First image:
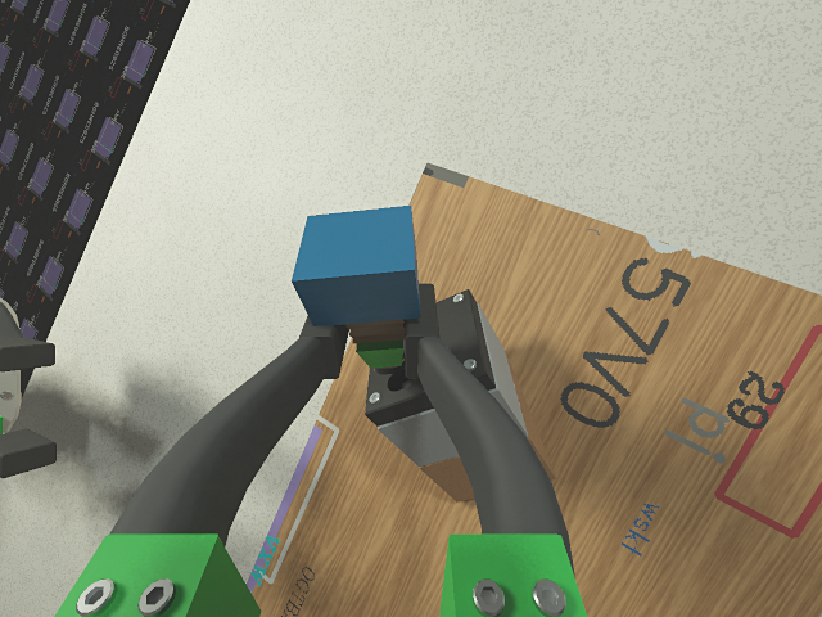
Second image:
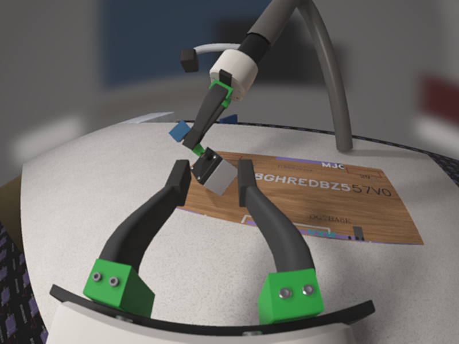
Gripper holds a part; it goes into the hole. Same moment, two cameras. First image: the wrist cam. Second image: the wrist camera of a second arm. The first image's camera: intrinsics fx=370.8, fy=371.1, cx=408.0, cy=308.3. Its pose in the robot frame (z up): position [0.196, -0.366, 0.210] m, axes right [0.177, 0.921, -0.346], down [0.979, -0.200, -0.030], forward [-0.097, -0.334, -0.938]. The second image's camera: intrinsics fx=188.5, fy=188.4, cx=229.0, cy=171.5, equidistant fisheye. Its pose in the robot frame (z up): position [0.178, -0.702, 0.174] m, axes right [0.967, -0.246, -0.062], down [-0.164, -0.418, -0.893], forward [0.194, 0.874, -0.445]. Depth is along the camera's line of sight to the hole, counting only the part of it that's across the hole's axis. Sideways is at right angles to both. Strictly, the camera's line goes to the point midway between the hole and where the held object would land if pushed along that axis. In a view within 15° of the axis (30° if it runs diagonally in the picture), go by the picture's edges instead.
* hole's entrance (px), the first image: (402, 379)
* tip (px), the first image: (389, 364)
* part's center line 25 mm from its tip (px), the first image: (379, 327)
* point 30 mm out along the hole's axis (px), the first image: (362, 333)
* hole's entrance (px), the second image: (210, 157)
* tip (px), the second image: (205, 157)
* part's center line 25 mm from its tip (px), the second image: (194, 145)
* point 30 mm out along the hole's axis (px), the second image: (195, 147)
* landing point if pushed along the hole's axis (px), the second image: (209, 159)
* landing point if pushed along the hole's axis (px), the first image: (398, 374)
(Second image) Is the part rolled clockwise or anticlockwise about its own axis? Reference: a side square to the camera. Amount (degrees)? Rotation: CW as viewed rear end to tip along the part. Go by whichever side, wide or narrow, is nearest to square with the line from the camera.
Can't tell exactly from this view: somewhere between 17 degrees clockwise and 34 degrees anticlockwise. I'd look again from closer, or from another side.
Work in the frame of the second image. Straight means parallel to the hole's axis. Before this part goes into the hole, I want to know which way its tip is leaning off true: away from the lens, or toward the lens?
Toward the lens
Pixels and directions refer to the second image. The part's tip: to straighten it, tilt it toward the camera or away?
Away, by 22°.
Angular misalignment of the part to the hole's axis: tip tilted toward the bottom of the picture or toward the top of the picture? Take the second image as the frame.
down
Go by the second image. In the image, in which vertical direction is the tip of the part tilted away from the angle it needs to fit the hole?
Down
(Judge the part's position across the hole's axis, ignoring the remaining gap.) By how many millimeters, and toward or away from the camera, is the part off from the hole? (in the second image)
1.8 mm toward the camera.
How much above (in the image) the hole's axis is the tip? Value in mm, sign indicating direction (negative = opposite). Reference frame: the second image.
-3.6
